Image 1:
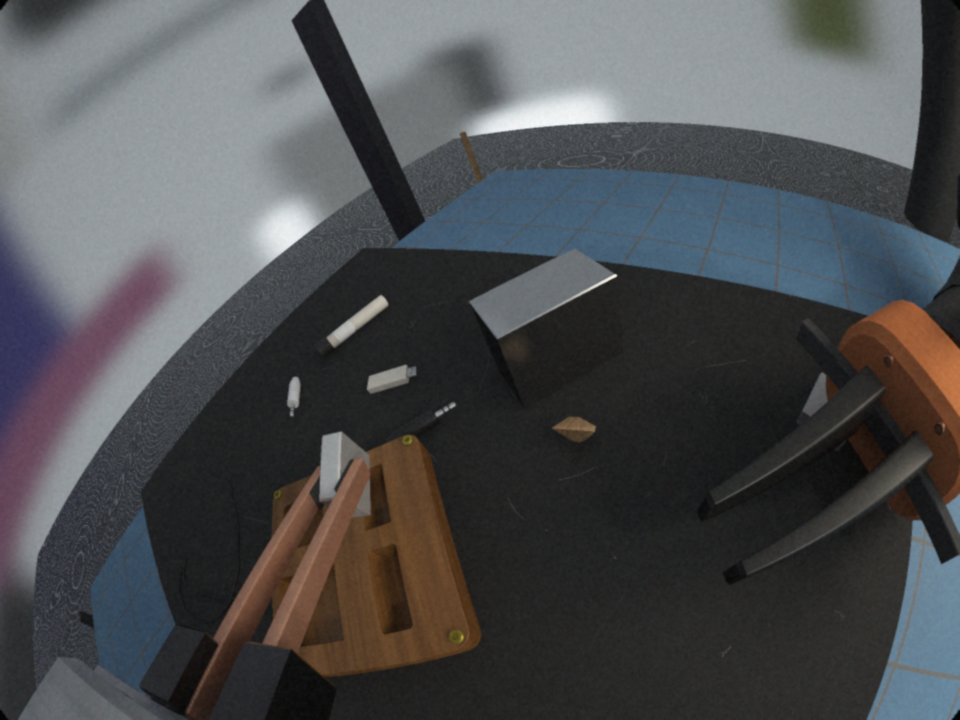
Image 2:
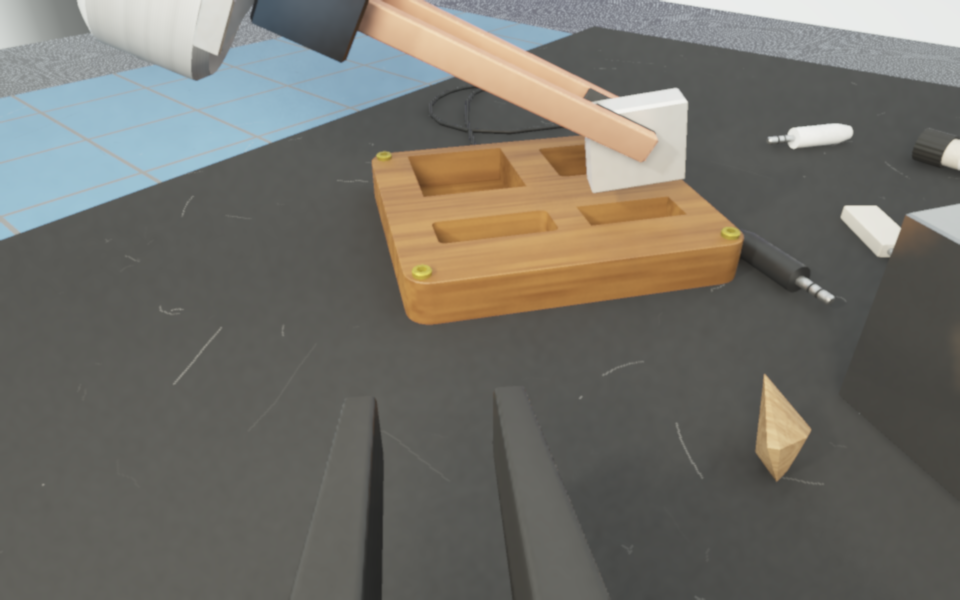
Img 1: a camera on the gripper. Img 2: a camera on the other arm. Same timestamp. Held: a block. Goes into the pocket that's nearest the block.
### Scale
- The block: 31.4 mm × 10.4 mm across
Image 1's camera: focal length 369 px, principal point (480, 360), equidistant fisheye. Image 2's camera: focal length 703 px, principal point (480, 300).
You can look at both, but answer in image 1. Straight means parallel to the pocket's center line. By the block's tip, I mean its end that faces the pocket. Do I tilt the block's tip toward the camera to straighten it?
Yes.

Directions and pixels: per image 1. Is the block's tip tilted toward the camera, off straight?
No.

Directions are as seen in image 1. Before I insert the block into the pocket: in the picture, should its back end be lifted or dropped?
Lifted

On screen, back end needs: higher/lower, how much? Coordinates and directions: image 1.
Higher, 3°

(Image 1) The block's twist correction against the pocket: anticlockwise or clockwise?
The twist correction is anticlockwise.

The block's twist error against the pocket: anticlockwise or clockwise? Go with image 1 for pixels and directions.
The twist error is clockwise.

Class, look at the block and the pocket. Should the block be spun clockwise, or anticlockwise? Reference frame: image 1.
anticlockwise
